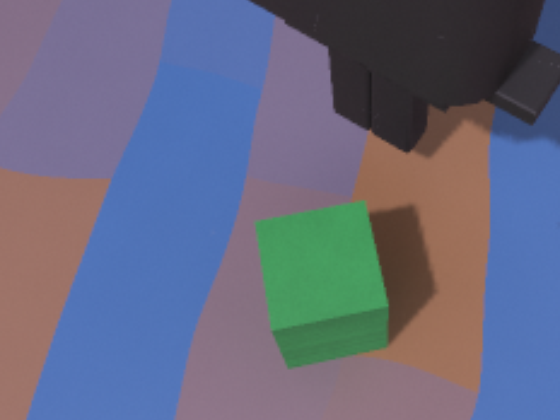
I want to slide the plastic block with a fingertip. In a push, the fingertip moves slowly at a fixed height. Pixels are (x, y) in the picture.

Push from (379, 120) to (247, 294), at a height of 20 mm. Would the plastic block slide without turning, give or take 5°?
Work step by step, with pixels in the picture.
In the picture, it goes mostly down.
The center of mass is at (324, 288).
The push's line passes left of the center of mass.
Pushing down, left of the center of mass, turns it counterclockwise.
Answer: No
